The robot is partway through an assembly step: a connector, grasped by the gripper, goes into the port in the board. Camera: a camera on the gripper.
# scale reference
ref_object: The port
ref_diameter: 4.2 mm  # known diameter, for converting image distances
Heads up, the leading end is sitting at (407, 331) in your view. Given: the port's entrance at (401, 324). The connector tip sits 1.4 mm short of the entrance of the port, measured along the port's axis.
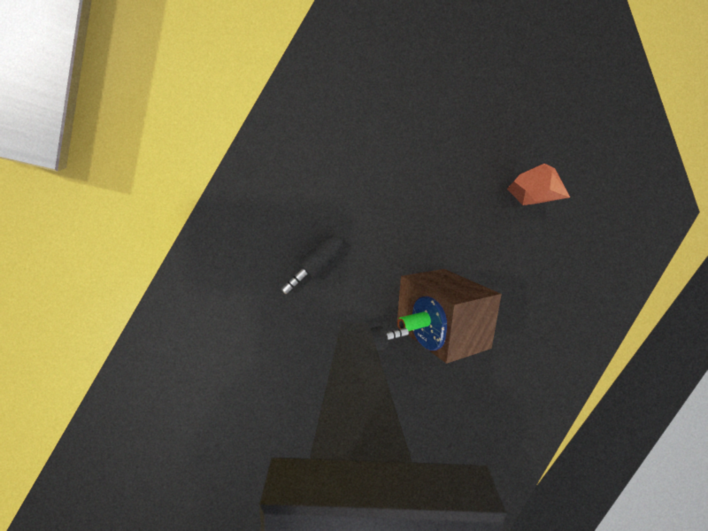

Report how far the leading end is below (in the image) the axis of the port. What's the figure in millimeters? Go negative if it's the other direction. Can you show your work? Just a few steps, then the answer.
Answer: Leading end at (407, 331), port at (401, 324)
Gap along the axis ≈ 1.4 mm
Pushed straight in, it lands at (409, 330)
Its miss has a component of 7.5 px down in the image
Scale that way ≈ 2.14 px/mm
Offset = 7.5 / 2.14 = 3.5 mm
=> 3.5
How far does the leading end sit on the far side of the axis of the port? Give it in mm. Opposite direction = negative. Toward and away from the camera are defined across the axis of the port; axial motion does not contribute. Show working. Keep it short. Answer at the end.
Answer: Leading end at (407, 331), port at (401, 324)
Gap along the axis ≈ 1.4 mm
Pushed straight in, it lands at (409, 330)
Its miss has a component of 6.0 px toward the camera
Scale that way ≈ 1.18 px/mm
Offset = 6.0 / 1.18 = 5.1 mm
=> -5.1
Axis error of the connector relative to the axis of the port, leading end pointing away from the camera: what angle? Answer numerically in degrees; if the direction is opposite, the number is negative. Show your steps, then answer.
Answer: Leading end at (407, 331)
10 mm back along its center line: (389, 335)
If it were straight, that would be at (389, 335)
The difference has a component of 0.0 px away from the camera
At about 1.14 px/mm, that's 0.0 / 1.14 = 0.0 mm
Its tail end leans asin(0.0 / 10) = 0° that way
=> 0
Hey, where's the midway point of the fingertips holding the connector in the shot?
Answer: (354, 338)
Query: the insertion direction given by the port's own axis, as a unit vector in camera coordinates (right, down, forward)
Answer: [0.87, -0.12, 0.47]
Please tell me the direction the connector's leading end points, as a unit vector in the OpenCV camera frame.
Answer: [0.88, -0.12, 0.47]
